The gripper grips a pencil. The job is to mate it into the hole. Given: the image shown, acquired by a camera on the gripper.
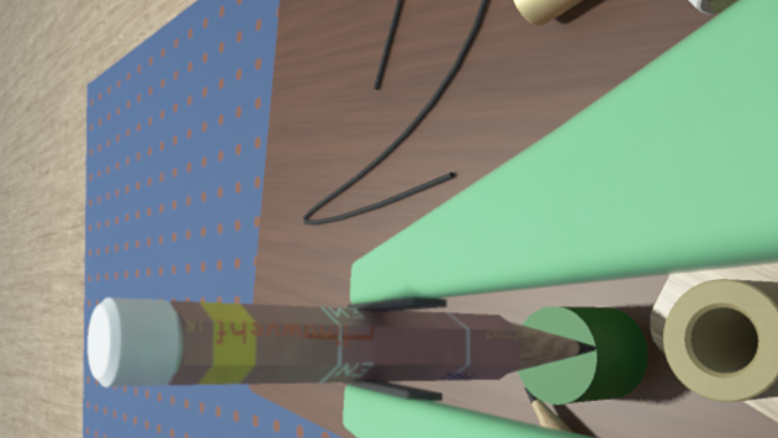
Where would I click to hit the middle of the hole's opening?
(721, 340)
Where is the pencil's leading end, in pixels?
(593, 348)
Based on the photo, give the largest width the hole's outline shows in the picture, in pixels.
69 px
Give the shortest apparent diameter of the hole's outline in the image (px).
65 px
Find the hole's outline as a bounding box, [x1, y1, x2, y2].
[688, 307, 756, 373]
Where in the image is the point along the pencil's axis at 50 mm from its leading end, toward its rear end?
(377, 345)
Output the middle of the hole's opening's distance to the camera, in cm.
18.9 cm
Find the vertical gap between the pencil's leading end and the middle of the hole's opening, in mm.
44.7 mm
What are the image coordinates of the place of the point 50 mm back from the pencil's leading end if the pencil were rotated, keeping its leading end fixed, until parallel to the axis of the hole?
(385, 355)
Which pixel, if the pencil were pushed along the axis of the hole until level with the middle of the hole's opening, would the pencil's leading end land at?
(720, 344)
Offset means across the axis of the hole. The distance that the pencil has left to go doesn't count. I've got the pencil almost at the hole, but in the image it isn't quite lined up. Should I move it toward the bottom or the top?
top
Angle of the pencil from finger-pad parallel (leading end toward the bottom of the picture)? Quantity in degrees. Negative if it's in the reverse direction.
-2.2
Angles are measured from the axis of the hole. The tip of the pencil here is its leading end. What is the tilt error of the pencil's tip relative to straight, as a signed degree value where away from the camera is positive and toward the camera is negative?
-2.2°
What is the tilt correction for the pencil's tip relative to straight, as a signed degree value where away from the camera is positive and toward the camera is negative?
+2.2°
